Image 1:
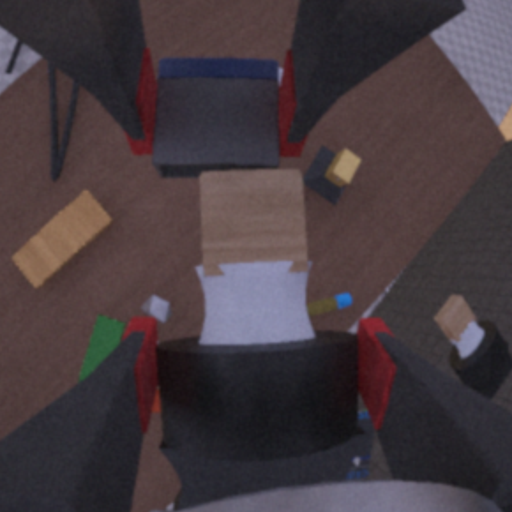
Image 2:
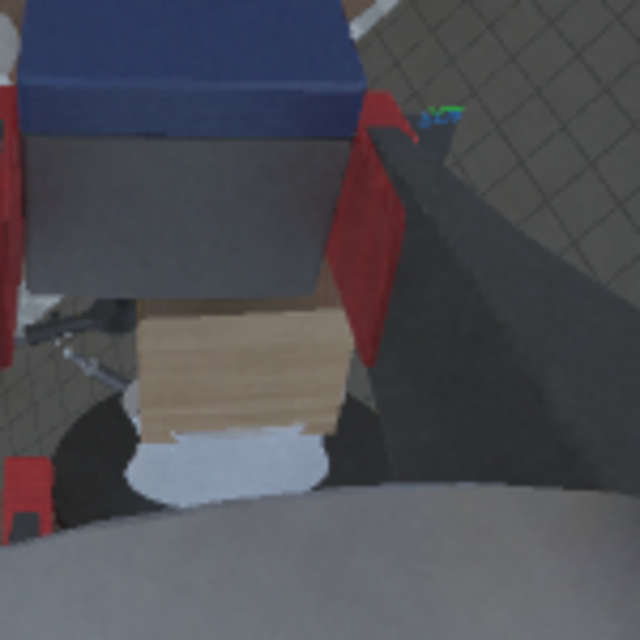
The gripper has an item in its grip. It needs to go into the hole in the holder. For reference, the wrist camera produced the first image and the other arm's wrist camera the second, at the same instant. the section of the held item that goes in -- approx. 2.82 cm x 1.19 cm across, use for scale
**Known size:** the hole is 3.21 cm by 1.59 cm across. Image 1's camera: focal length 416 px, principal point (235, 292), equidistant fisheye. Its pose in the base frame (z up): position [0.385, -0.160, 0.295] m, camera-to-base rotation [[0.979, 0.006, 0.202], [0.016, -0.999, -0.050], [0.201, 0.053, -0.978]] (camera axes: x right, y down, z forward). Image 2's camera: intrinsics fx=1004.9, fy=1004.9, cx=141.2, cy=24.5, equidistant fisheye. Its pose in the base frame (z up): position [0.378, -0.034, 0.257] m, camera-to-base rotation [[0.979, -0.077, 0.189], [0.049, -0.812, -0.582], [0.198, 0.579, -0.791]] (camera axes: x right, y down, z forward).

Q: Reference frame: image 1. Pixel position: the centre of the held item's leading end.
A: (249, 175)
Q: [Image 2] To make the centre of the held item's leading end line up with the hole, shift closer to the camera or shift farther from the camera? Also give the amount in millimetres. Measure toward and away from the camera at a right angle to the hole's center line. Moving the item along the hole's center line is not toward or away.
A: Farther, 3.3 mm
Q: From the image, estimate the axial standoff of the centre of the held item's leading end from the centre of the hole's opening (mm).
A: 2.0 mm
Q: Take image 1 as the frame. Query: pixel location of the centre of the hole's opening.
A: (215, 172)
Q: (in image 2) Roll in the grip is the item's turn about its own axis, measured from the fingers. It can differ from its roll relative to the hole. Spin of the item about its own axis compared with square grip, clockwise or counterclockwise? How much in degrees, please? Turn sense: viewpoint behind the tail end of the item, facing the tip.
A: 0°
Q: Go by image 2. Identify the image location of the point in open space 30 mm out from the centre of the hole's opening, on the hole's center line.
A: (155, 371)
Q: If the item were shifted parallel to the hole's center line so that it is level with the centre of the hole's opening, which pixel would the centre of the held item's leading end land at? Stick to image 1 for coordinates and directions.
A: (249, 168)
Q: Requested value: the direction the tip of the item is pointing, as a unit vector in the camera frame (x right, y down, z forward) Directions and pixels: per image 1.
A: [-0.05, -1.00, -0.02]
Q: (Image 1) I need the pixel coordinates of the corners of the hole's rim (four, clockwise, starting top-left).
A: (159, 165), (272, 167), (266, 179), (166, 177)
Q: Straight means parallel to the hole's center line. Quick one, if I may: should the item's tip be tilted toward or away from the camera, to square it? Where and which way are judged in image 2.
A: Toward
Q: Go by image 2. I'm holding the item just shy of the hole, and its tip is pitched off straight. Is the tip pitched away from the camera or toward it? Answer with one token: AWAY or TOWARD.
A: AWAY
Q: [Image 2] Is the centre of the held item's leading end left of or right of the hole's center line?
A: Right
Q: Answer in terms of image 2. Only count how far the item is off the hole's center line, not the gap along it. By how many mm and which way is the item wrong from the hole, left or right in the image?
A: 10.6 mm right
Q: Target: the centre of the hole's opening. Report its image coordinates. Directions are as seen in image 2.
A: (168, 240)
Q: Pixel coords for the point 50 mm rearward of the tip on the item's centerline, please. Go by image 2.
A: (227, 478)
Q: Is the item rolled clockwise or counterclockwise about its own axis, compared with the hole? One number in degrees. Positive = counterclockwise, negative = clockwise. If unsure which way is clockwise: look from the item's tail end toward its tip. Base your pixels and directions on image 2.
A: 0
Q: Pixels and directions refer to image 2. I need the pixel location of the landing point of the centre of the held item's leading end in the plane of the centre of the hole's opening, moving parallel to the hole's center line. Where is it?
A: (247, 270)
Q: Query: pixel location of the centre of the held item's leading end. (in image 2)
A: (245, 280)
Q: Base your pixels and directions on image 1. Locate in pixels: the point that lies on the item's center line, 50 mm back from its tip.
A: (258, 349)
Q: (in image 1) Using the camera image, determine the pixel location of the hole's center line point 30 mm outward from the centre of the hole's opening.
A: (213, 271)
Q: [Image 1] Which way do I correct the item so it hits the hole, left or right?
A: left
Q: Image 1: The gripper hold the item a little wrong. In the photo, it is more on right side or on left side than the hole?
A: Right side
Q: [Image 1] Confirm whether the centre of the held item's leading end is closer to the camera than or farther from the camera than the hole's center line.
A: Closer
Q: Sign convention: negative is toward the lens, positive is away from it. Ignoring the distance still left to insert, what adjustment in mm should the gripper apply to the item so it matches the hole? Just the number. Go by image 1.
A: 4.9
